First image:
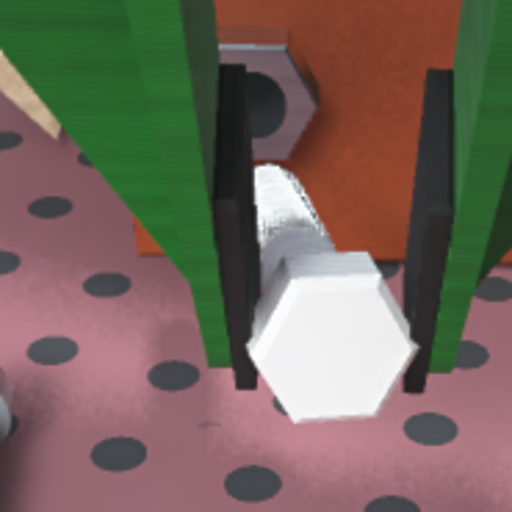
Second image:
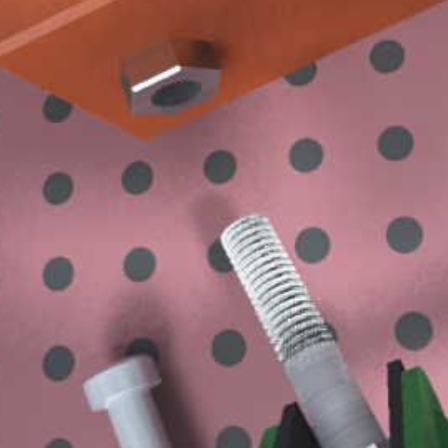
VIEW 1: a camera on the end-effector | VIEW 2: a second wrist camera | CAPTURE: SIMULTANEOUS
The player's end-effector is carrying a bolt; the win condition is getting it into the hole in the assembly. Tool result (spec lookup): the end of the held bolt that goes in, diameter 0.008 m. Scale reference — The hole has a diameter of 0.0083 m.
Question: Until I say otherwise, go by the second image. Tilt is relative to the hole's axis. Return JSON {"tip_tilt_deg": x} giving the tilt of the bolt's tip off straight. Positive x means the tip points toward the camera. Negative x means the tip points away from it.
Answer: {"tip_tilt_deg": -14}
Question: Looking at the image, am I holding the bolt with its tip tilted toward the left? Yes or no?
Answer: Yes
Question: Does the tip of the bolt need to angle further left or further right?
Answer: Further right
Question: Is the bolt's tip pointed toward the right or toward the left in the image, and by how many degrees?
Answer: Toward the left, 6°
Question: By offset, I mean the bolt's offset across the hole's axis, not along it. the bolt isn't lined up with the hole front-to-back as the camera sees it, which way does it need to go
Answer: back, away from the camera
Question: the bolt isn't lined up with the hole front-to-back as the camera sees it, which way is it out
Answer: forward, toward the camera
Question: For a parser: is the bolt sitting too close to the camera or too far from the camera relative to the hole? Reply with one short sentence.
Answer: It is too close to the camera.
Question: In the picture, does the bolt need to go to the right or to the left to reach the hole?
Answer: It needs to go to the left.
